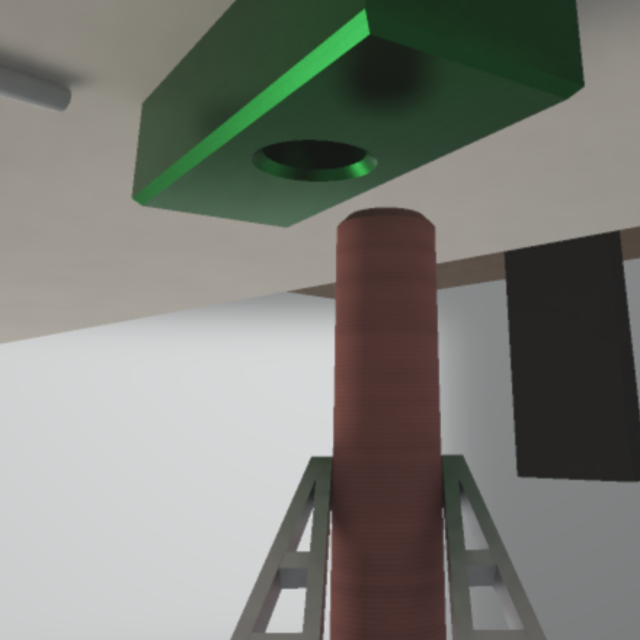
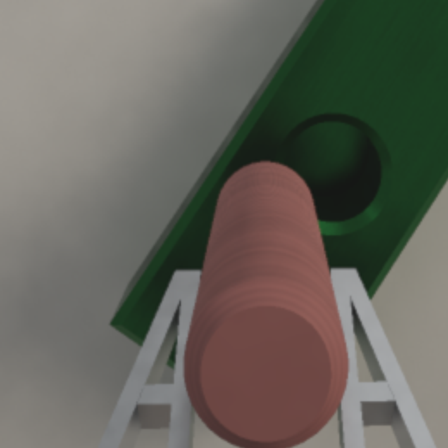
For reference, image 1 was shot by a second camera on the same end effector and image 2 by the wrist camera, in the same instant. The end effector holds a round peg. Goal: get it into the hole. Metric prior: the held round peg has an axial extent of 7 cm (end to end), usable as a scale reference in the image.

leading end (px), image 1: (385, 217)
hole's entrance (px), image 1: (314, 162)
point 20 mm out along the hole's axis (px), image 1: (311, 266)
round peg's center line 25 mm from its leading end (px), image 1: (386, 360)
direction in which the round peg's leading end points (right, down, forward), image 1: [-0.01, -0.94, 0.33]
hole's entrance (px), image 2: (333, 173)
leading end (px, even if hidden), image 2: (265, 208)
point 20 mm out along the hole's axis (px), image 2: (342, 197)
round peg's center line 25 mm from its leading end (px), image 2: (265, 248)
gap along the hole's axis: 11.9 mm
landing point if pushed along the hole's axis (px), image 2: (265, 194)
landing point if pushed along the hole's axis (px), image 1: (385, 155)
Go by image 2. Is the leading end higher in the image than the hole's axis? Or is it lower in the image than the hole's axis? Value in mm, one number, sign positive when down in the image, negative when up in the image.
3.9
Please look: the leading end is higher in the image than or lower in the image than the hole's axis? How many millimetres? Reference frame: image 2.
3.9 mm lower
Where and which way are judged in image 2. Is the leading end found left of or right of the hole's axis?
left
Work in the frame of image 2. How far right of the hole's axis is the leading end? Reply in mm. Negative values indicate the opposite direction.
-13.4
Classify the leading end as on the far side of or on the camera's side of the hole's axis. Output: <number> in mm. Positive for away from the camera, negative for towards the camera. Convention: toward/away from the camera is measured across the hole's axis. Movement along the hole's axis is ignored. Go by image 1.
-4.5
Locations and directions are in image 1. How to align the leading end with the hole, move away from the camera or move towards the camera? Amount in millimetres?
4.5 mm away
